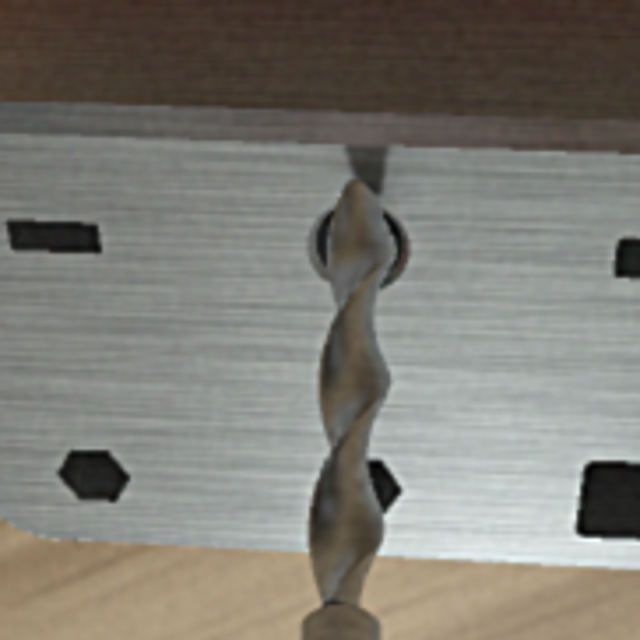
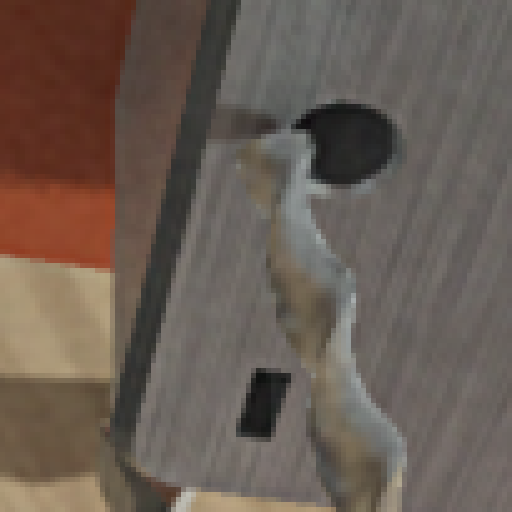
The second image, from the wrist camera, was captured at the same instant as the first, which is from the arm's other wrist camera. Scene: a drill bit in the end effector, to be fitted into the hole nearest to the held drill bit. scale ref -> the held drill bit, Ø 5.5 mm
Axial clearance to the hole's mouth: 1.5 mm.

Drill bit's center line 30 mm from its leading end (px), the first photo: (348, 503)
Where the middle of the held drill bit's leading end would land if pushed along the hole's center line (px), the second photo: (273, 132)
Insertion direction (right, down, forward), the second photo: [-0.06, -0.84, 0.54]
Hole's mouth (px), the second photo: (341, 151)
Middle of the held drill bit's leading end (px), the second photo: (274, 148)
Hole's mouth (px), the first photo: (358, 248)
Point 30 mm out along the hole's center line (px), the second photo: (362, 491)
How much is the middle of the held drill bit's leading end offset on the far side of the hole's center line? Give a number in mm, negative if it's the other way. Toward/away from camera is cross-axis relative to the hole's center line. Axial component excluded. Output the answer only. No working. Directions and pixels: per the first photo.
-4.8
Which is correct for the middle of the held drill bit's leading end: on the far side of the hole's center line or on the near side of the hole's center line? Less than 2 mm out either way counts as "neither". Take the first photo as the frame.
Near side
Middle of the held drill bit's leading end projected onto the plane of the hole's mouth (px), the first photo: (365, 195)
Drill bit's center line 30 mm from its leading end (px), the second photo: (368, 486)
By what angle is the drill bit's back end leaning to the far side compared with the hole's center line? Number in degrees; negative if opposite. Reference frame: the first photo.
9
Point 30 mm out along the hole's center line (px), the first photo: (324, 492)
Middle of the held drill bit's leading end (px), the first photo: (364, 205)
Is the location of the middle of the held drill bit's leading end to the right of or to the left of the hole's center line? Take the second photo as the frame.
Left
